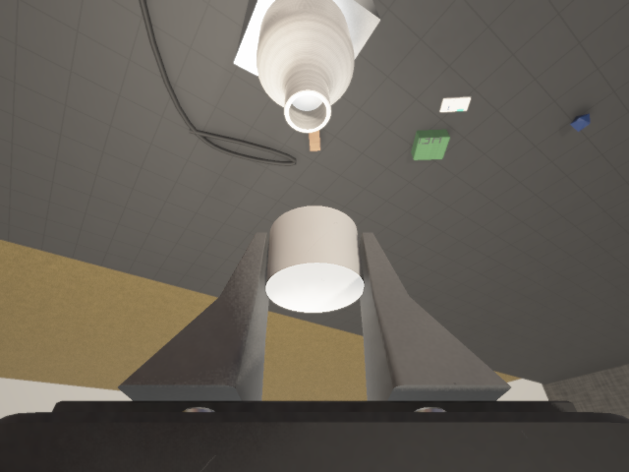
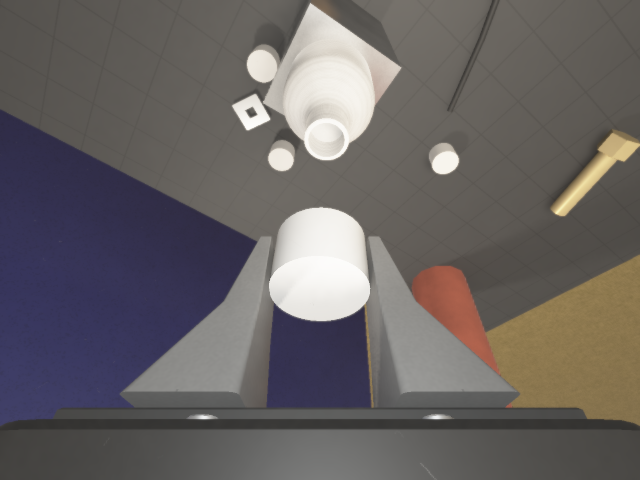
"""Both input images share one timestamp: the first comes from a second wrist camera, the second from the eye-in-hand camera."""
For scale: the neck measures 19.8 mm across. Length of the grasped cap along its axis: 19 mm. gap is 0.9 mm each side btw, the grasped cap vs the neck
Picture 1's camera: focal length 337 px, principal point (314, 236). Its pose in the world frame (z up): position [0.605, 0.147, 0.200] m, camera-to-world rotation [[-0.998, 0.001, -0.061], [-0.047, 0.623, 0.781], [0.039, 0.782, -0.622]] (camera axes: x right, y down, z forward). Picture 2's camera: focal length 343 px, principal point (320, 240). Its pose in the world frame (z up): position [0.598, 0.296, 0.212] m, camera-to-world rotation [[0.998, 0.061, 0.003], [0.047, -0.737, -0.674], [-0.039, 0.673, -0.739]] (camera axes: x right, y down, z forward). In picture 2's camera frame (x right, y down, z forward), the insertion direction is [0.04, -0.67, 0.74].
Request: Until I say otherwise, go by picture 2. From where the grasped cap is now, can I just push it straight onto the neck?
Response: Yes. It's lined up and straight, so push it straight on.
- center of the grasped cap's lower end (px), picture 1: (313, 235)
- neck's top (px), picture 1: (307, 112)
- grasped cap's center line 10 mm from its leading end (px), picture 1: (314, 262)
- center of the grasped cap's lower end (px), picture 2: (320, 242)
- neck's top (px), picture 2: (326, 140)
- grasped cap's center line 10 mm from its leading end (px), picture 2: (320, 266)
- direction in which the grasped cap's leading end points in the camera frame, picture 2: [0.02, -0.68, 0.74]
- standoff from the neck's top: 66.3 mm
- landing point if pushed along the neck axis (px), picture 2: (326, 140)
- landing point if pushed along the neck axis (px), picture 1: (307, 113)
